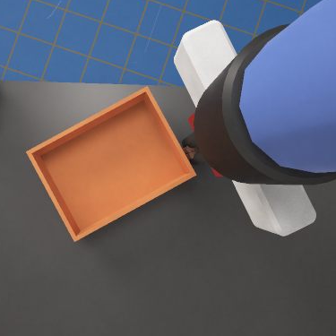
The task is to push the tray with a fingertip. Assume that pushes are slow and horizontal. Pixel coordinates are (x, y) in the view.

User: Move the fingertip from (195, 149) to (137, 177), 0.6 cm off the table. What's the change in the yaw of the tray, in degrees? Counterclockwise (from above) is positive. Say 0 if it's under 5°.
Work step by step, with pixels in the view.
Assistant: In the view, it goes mostly left.
The center of mass is at (112, 164).
The push's line passes below the center of mass.
Pushing left, below the center of mass, turns it clockwise.
Answer: -16
